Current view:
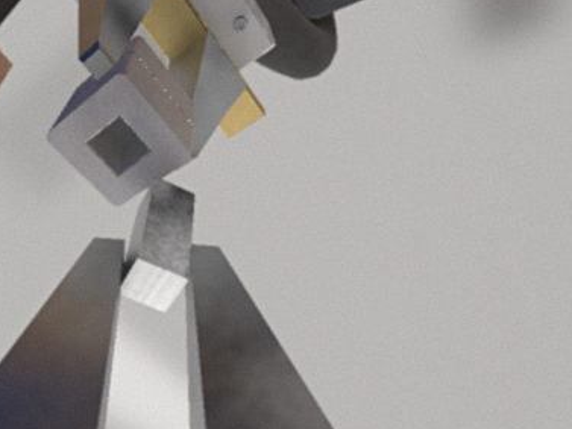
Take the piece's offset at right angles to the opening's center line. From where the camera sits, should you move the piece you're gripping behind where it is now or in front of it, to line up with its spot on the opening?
In front

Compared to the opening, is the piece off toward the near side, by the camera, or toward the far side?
Toward the far side, 7.3 mm.

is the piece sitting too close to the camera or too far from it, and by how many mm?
too far from the camera, 7.3 mm

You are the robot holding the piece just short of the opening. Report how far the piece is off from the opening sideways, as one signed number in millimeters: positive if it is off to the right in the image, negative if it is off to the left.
+11.8 mm

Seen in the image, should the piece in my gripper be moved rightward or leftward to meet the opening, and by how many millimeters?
Leftward, 11.8 mm

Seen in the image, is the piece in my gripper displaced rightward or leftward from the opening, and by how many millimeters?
Rightward, 11.8 mm

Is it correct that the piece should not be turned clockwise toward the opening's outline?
No

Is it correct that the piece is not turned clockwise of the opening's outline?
Yes

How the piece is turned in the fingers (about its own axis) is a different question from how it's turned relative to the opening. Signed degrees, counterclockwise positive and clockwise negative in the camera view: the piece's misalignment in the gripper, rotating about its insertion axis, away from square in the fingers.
-20°

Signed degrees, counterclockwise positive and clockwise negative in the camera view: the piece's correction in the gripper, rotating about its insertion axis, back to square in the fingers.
20°
